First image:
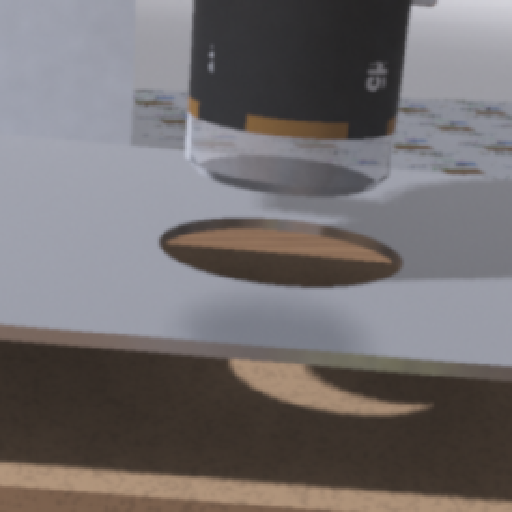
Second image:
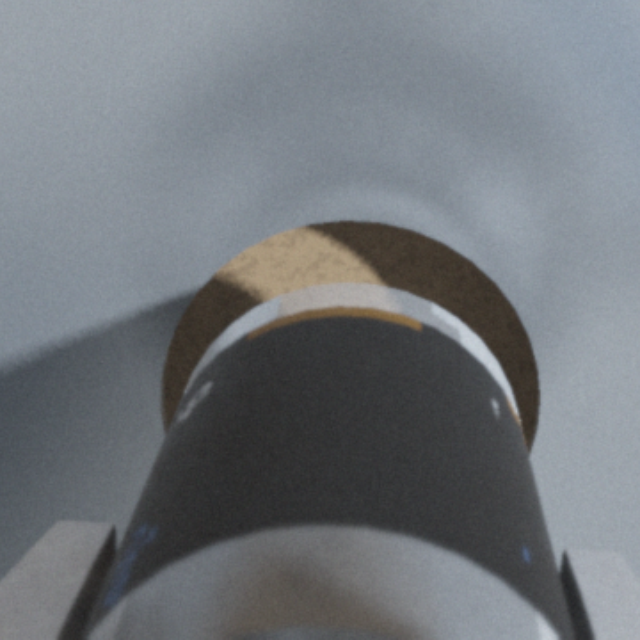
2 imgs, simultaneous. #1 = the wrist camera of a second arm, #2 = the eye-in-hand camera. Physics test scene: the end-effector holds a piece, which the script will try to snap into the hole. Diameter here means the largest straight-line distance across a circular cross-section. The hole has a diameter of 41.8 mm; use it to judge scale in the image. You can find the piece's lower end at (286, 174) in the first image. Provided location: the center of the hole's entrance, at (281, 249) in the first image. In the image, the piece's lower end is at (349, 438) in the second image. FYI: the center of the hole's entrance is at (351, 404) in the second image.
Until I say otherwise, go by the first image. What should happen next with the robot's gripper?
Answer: It's lined up and straight, so slide it straight in.
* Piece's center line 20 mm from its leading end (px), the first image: (298, 48)
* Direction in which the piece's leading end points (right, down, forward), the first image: [-0.09, 0.90, 0.42]
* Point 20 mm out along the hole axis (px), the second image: (345, 488)
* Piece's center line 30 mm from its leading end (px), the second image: (337, 607)
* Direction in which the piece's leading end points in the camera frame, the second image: [-0.03, -0.24, 0.97]
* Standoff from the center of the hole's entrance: 13 mm
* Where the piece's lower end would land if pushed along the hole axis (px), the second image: (353, 387)
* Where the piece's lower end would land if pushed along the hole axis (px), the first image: (279, 252)

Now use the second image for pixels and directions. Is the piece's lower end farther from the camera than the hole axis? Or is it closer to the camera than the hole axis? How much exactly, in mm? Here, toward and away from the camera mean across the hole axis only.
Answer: Closer, 2 mm
